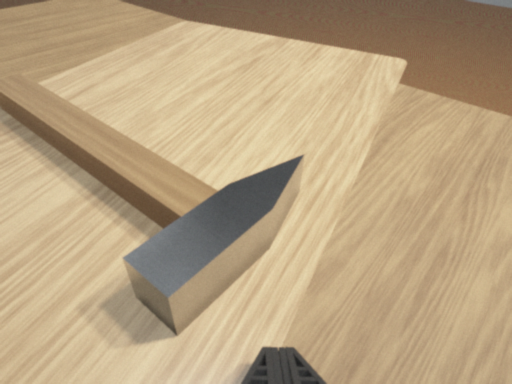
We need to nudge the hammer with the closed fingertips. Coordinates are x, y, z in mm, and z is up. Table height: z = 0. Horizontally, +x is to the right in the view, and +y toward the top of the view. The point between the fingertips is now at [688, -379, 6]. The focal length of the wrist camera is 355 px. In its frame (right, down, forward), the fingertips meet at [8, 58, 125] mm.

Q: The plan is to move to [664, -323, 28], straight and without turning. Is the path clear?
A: No.

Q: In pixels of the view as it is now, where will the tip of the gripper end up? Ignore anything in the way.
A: [219, 203]
